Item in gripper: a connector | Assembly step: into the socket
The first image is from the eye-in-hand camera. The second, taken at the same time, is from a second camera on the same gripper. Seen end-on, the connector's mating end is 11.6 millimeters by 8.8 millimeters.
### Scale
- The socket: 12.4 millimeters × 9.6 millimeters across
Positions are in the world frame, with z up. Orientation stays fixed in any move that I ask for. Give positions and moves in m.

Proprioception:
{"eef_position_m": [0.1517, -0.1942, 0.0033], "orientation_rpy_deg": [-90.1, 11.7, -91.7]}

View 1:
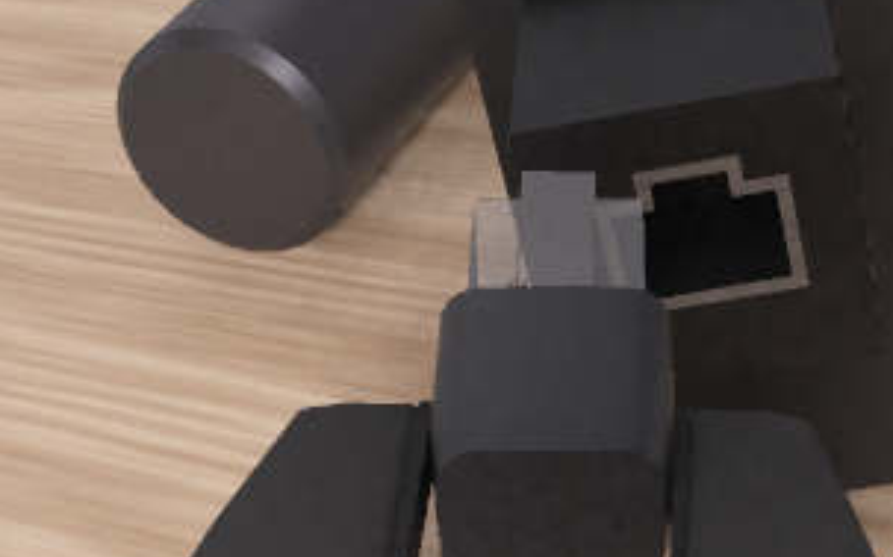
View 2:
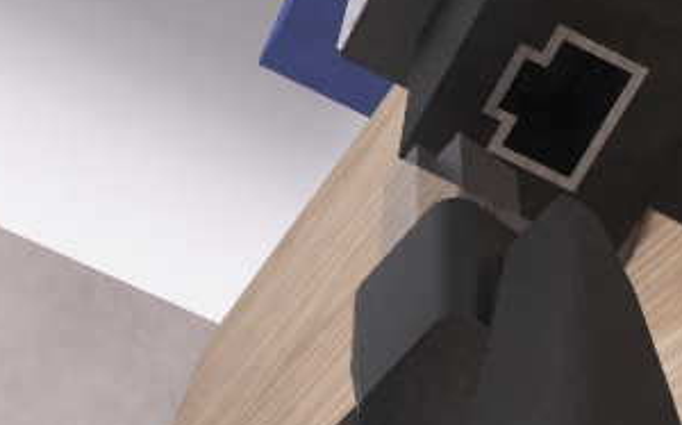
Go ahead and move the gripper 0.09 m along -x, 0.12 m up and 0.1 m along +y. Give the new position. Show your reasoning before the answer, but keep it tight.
Now at [0.1517, -0.1942, 0.0033]
Move by [-0.0900, 0.1000, 0.1200]
x: 0.1517 - 0.0900 = 0.0617
y: -0.1942 + 0.1000 = -0.0942
z: 0.0033 + 0.1200 = 0.1233
Answer: [0.0617, -0.0942, 0.1233]
